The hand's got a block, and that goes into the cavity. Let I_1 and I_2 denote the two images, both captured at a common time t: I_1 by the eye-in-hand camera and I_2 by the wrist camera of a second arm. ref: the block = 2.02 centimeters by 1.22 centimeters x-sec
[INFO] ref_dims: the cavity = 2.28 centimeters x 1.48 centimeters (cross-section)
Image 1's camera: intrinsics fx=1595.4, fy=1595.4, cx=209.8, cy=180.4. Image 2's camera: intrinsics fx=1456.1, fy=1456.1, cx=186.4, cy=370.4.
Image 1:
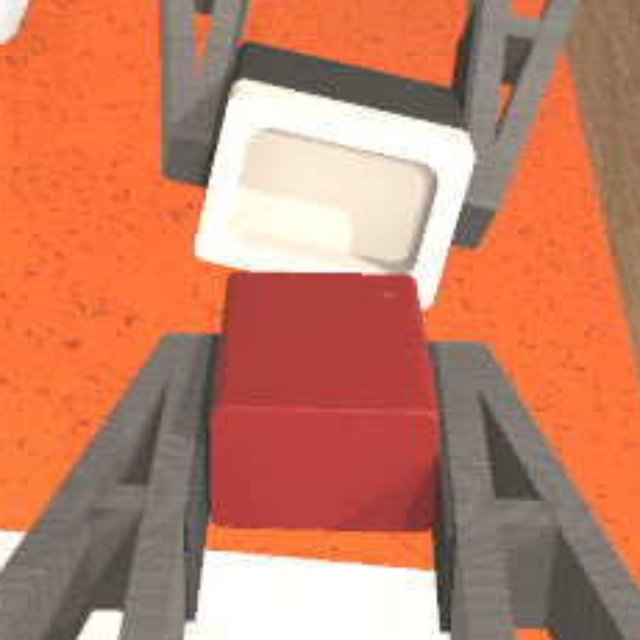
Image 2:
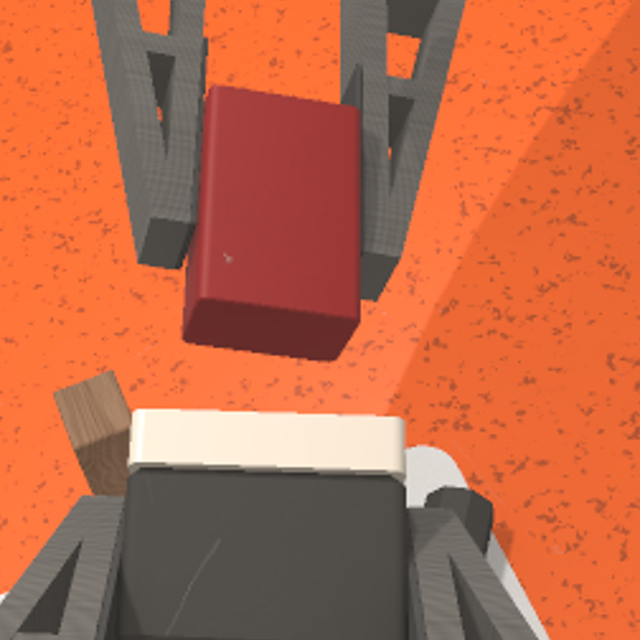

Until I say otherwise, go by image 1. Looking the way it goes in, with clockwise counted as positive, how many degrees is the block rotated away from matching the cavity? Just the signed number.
-13

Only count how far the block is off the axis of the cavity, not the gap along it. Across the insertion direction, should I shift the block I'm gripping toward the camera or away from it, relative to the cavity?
I should shift it toward the camera.

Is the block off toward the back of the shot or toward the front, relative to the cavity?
Toward the back

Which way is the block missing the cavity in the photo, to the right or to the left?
It's missing it to the left.
